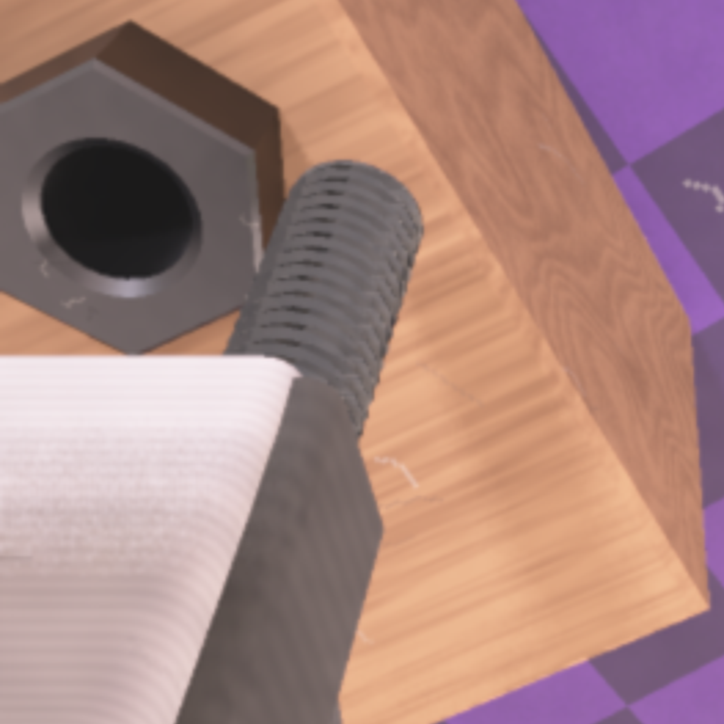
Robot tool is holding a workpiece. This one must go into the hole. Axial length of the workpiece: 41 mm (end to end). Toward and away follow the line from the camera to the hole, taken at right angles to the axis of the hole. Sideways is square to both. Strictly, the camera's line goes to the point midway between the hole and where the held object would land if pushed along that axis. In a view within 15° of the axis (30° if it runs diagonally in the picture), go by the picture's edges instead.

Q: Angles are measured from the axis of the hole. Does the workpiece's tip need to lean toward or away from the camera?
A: It needs to lean away from the camera.
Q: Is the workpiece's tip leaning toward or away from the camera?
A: It's leaning toward the camera.
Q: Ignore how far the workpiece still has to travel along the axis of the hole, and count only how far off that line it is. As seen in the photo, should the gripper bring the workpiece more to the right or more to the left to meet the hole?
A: It should bring it more to the left.
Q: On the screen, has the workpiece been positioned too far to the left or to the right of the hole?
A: It has been positioned too far to the right.
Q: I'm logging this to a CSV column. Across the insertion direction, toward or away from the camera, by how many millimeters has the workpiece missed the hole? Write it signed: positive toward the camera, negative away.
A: 9.1
